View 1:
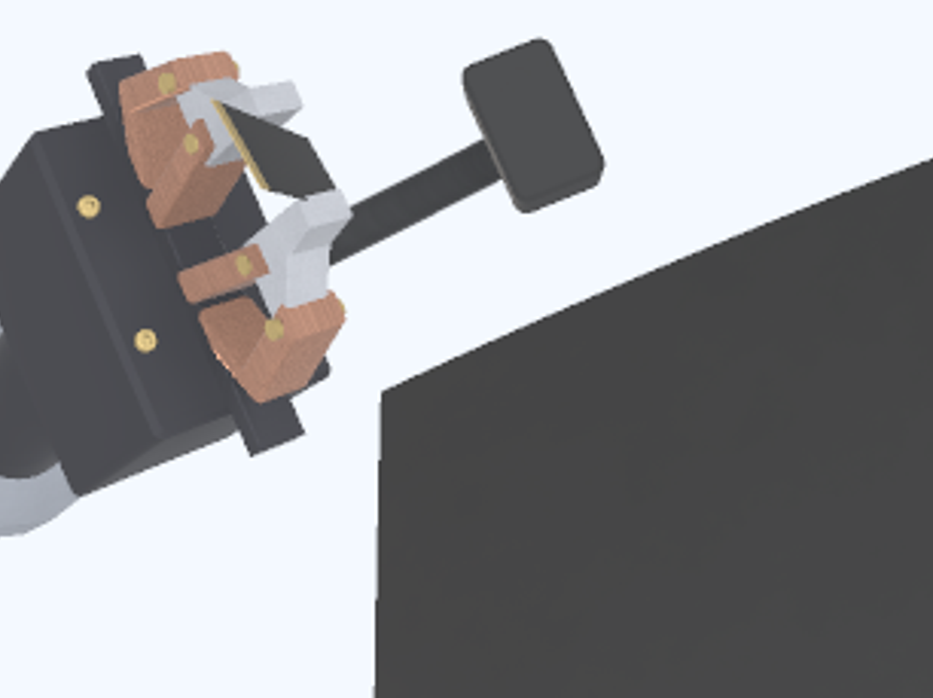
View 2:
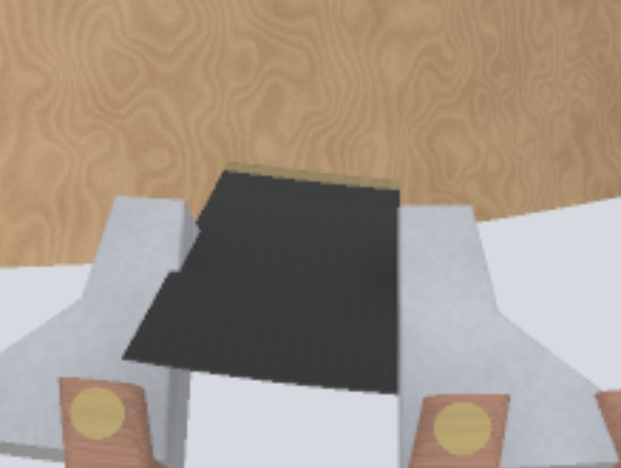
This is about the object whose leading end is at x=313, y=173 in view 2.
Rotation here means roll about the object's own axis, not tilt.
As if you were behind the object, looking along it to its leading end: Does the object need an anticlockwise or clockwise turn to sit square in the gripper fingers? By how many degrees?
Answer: Anticlockwise, 5.6°
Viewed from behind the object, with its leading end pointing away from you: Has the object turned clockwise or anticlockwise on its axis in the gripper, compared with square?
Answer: Clockwise
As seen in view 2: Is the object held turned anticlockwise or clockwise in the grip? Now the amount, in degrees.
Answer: Clockwise, 5.6°
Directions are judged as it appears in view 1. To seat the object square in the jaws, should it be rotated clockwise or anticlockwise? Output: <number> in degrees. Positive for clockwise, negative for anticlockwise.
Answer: 5.6
